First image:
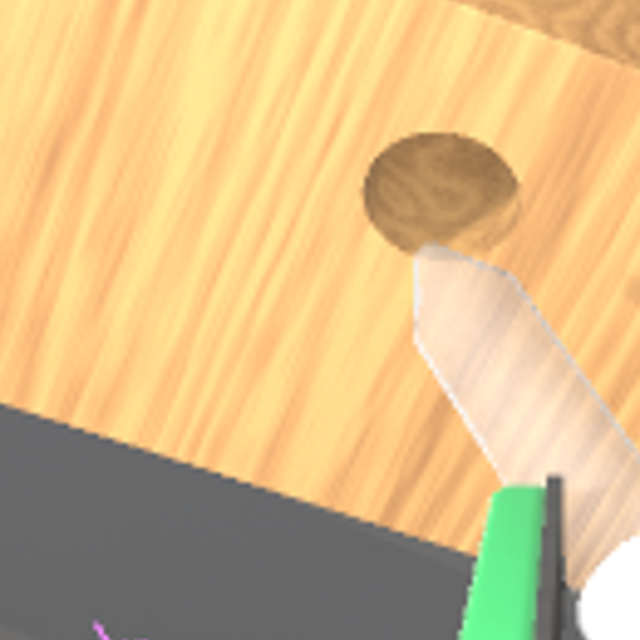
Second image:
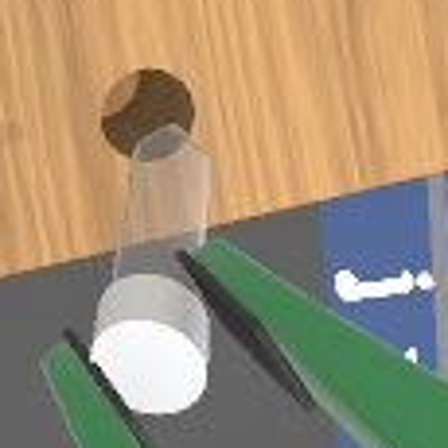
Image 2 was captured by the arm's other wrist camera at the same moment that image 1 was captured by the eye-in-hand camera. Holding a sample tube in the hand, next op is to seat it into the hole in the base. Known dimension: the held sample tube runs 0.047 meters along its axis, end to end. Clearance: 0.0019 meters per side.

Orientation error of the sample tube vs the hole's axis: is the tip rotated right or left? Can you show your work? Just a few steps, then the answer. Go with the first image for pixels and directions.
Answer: Tip at (428, 255)
30 mm back along its center line: (592, 499)
If it were straight, that would be at (387, 516)
The difference has a component of 201.0 px right
At about 14.54 px/mm, that's 201.0 / 14.54 = 13.8 mm
Its back end leans asin(13.8 / 30) = 27° that way, so its tip points left
=> left
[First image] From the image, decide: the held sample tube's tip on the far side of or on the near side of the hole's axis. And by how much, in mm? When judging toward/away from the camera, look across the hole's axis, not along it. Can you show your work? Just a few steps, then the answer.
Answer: The first image: tip at (428, 255), hole at (441, 198)
The second image: tip at (173, 131), hole at (147, 115)
Let g be the gap along the axis, d the offset away from the first image's camera, and s the offset to the right in the first image
s ≈ -0.4 mm
In the first image it looks 4.6 mm out along the axis: 0.58 g + 0.82 d = 4.6
In the second image it looks 3.7 mm out along the axis: 0.44 g - 0.8 d - 0.41 s = 3.7
Solving: g = 8.0 mm, d = 0.0 mm
=> 0.0 mm
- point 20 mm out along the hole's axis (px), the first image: (418, 352)
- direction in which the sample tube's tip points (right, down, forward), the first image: [-0.45, -0.52, 0.73]
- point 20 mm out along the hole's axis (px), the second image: (209, 162)
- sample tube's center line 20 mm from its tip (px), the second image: (164, 217)
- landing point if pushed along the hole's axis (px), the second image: (150, 114)
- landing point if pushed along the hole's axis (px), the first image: (437, 196)
